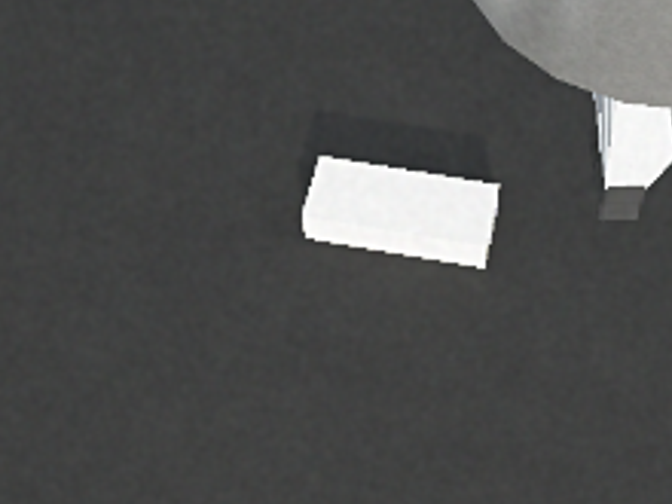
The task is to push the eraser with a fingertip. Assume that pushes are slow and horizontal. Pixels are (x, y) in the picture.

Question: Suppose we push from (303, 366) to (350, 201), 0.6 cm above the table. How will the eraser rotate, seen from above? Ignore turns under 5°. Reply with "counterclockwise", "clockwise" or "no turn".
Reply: clockwise
